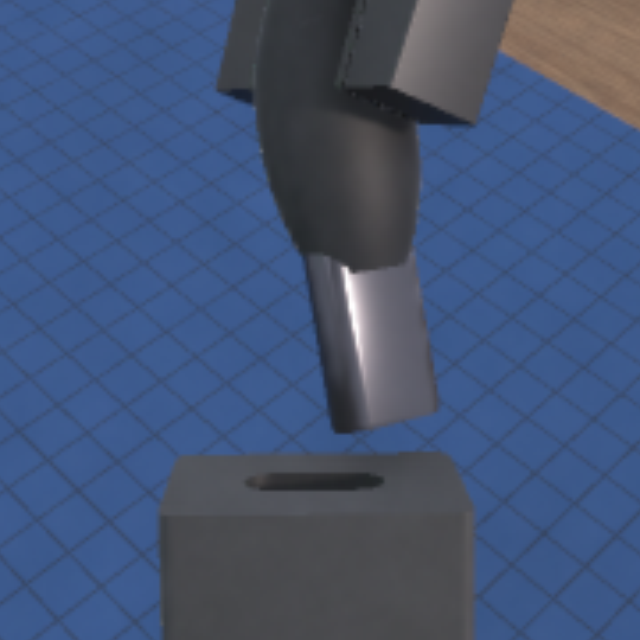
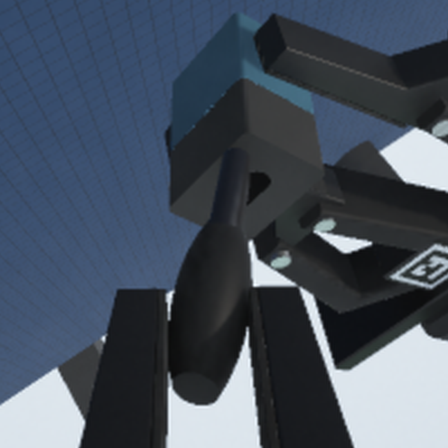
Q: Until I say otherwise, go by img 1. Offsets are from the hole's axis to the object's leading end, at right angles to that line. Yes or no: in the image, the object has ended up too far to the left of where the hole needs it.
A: No
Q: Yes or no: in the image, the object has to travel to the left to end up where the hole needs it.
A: Yes
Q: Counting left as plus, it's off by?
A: -6 mm
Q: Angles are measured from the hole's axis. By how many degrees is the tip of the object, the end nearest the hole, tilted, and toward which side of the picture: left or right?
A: 9° to the right
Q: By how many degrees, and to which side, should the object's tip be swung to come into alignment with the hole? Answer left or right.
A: 9 degrees, left
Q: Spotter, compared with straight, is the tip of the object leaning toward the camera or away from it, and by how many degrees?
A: Toward the camera, 7°
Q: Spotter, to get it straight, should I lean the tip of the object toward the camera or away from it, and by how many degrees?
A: Away from the camera, 7°
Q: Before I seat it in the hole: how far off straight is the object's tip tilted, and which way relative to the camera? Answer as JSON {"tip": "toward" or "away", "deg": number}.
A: {"tip": "toward", "deg": 7}
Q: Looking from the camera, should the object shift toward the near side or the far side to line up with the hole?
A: Near side
